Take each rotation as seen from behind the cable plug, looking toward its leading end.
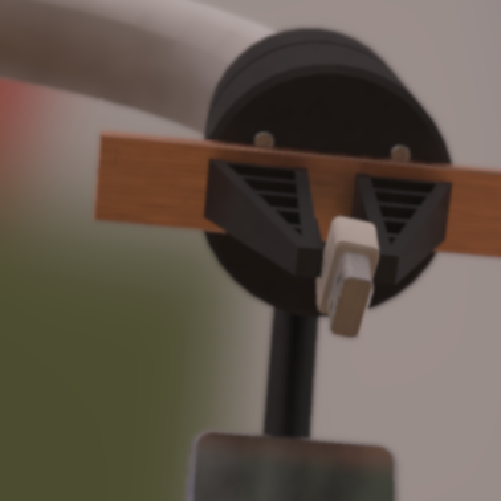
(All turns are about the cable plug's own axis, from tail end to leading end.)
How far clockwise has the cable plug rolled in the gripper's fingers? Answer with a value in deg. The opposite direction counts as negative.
-7.3
